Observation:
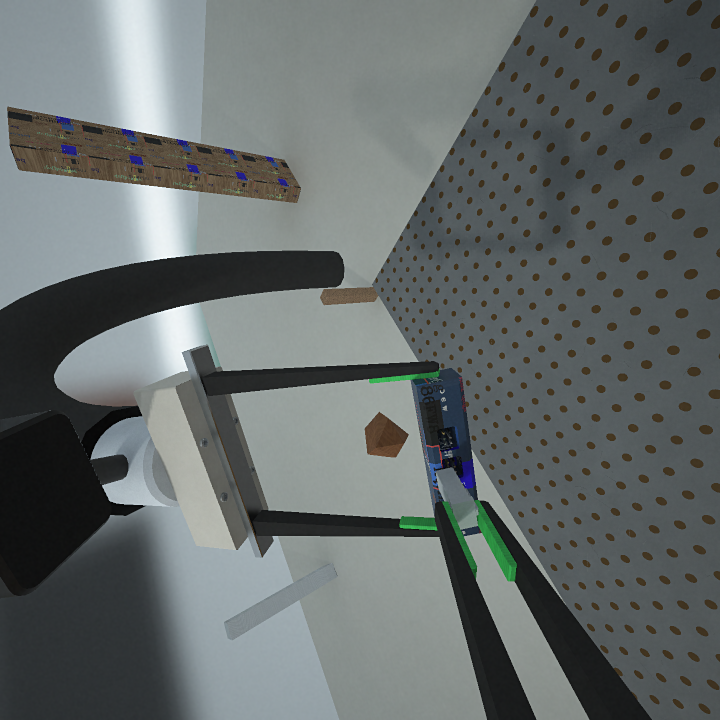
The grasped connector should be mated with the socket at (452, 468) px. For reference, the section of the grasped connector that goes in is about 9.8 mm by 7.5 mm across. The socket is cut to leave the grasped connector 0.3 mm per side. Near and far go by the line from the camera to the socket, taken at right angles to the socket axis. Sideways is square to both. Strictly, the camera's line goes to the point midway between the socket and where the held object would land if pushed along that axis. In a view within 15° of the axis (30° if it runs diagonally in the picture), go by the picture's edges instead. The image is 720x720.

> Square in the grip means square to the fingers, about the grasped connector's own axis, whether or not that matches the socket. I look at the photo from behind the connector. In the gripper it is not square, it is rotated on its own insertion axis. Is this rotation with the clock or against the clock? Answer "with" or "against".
against

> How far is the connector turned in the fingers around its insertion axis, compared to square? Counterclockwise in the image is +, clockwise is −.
12°

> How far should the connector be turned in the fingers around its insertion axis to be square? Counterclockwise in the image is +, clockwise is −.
-12°

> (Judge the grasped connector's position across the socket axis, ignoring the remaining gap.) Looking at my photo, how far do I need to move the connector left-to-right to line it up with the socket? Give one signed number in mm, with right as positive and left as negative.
+5 mm

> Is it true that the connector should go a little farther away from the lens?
No
